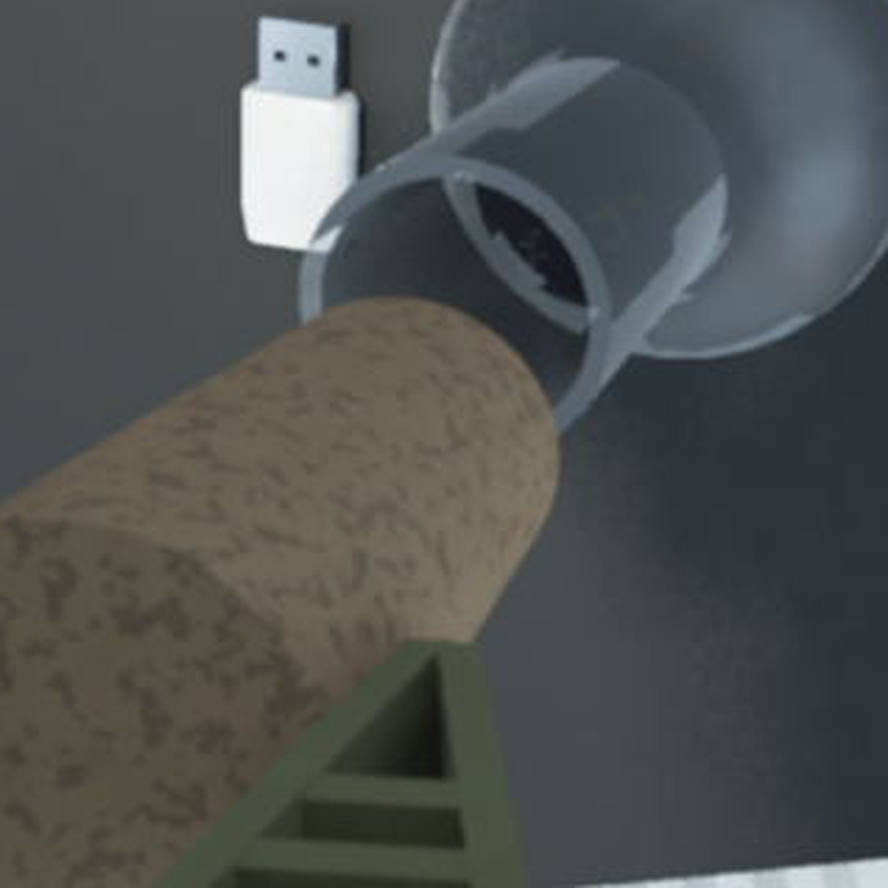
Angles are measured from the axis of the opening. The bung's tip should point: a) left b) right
b

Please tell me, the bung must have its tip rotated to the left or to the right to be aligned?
To the right.

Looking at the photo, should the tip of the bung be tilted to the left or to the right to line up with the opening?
To the right.

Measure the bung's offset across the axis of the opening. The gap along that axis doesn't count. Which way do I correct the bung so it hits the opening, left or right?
left

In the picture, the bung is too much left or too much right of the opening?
Too much right

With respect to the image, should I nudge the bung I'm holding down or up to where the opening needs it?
down

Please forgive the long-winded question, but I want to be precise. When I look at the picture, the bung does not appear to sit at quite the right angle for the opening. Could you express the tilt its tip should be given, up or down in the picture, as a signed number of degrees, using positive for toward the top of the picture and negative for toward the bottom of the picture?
+2°

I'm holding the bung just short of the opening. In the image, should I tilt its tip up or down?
Up

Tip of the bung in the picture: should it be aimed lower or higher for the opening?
higher
